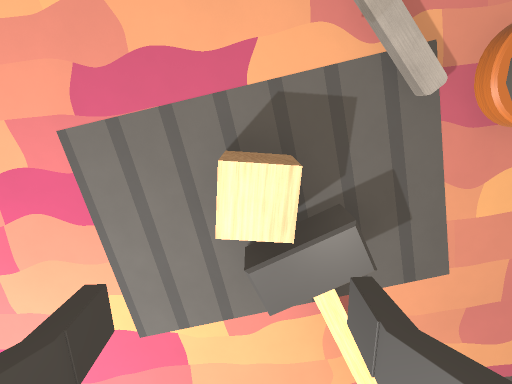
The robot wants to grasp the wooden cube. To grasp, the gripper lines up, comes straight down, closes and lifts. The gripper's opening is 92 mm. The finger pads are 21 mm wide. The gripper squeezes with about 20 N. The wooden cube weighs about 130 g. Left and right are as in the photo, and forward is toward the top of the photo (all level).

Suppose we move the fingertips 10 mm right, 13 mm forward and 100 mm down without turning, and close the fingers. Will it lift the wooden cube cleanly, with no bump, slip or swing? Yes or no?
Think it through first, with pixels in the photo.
Open fingertips: (189, 200) and (317, 197)
Their height above the table: 63 mm
Way in: clear.
Between the pads: nothing. They close 3 mm short of it.
Answer: No
